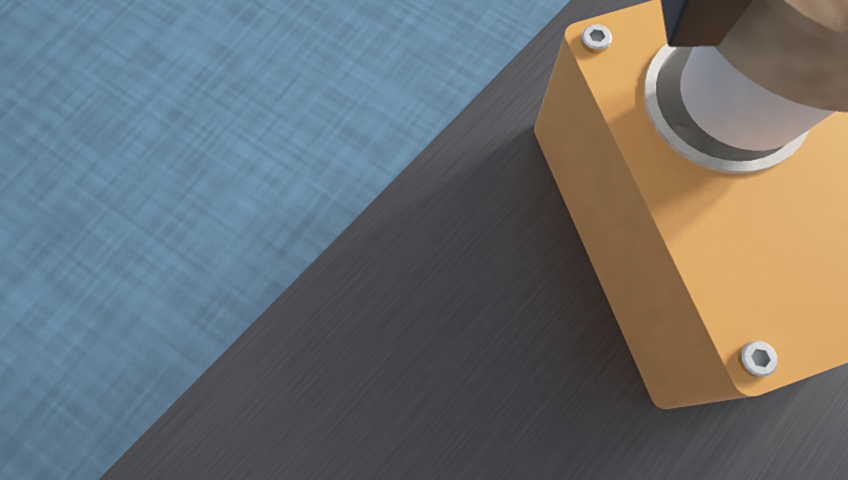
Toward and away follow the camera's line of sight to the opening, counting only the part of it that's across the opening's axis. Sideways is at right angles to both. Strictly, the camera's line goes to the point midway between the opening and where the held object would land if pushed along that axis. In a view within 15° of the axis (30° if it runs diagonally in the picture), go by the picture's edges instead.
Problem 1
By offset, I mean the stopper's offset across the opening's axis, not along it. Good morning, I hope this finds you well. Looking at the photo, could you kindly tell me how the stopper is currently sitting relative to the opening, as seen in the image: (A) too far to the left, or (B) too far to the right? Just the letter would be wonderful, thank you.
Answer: B
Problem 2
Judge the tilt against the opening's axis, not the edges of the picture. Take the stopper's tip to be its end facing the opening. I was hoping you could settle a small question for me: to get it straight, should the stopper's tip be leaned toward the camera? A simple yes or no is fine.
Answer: No
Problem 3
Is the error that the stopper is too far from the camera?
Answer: No
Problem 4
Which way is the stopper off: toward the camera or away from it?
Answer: Toward the camera, 2 mm.
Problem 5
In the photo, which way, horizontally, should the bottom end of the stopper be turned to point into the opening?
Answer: Left
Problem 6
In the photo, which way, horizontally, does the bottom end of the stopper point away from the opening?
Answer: Right
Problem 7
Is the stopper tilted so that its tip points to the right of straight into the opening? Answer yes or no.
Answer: yes
